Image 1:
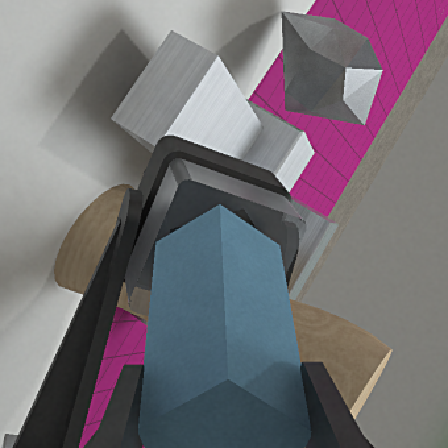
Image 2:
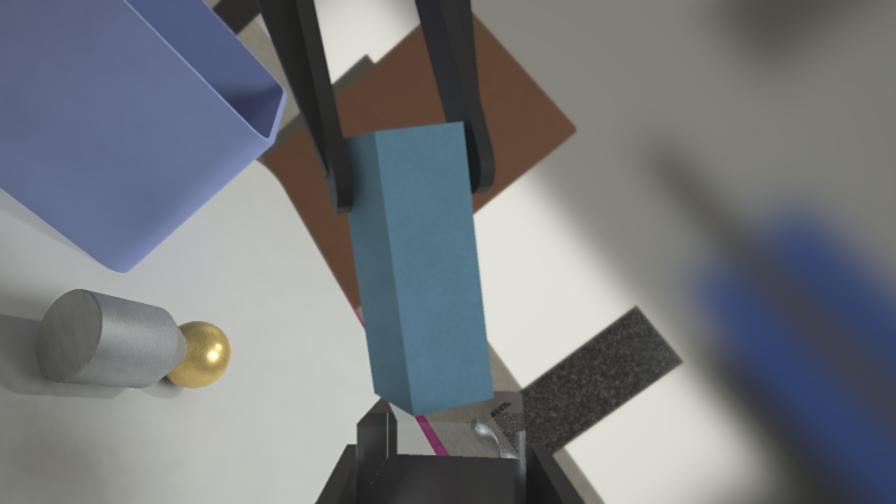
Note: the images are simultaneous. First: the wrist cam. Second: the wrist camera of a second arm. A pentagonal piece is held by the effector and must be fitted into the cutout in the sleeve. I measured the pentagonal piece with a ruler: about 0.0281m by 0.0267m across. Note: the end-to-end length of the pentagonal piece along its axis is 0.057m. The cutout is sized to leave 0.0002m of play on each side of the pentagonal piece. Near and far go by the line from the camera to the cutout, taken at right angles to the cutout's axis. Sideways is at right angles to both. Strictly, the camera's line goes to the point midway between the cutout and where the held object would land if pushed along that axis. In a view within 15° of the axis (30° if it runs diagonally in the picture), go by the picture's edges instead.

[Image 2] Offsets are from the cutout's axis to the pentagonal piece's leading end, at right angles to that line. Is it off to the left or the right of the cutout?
left
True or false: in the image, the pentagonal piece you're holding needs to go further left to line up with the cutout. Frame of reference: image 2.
False
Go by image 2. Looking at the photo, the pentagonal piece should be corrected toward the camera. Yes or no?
Yes
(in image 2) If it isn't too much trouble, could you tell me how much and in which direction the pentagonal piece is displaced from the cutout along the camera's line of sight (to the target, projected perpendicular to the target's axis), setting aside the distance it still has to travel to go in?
2.5 mm away from the camera
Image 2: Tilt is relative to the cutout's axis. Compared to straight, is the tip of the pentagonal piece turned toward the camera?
No
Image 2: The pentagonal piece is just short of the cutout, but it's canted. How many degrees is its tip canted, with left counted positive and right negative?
-7°
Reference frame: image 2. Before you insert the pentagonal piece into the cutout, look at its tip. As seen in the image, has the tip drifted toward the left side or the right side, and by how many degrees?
The right side, 7 degrees
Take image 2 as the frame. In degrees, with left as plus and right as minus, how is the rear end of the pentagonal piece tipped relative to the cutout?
+7°
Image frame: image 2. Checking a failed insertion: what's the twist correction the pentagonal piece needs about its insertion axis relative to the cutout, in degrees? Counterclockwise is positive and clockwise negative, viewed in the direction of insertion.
-22°
